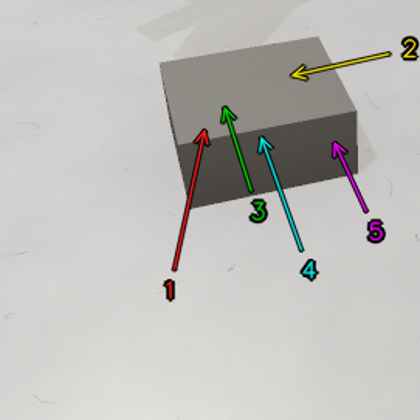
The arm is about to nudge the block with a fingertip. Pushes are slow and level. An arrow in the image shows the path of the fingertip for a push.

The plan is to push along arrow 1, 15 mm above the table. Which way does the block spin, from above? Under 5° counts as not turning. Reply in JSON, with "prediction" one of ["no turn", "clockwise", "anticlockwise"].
{"prediction": "clockwise"}
